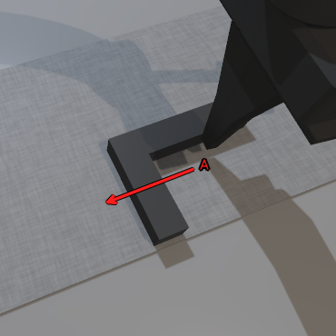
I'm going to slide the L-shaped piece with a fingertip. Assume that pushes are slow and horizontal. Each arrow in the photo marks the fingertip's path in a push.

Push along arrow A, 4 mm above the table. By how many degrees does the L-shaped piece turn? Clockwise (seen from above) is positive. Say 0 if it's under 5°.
12
